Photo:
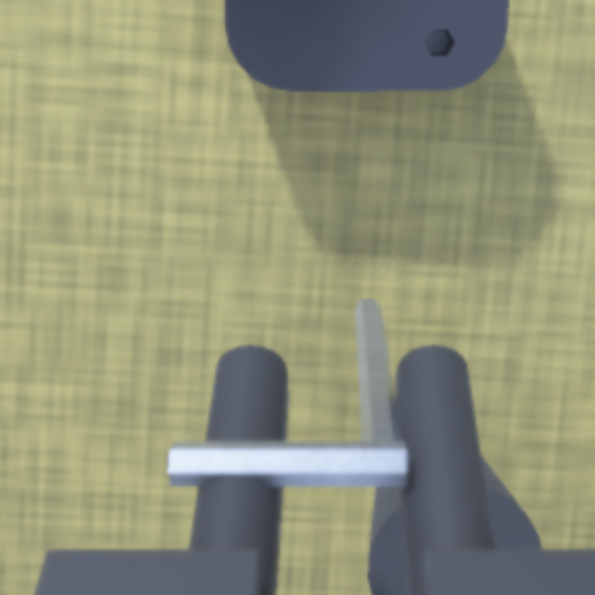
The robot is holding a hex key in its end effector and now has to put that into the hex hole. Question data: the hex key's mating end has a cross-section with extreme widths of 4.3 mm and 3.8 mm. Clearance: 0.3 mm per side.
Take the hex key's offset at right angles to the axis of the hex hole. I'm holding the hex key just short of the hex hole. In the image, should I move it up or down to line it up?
up
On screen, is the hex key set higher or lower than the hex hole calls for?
lower
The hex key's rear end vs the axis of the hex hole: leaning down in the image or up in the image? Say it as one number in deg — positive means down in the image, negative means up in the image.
-4
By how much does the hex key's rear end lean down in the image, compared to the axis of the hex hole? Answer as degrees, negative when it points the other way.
-4
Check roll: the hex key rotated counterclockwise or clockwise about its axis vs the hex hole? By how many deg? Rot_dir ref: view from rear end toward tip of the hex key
0°
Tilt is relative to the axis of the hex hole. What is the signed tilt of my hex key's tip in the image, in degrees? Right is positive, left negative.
3°
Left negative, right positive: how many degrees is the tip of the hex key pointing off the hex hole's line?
3°
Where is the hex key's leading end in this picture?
(368, 309)
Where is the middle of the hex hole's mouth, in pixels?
(439, 42)
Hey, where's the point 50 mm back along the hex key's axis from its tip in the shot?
(379, 420)
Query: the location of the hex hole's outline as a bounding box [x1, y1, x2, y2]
[425, 29, 454, 56]
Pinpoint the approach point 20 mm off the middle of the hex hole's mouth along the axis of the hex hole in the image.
(461, 53)
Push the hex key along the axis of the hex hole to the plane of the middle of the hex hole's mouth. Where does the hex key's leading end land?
(368, 308)
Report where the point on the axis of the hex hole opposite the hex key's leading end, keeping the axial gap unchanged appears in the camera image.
(439, 42)
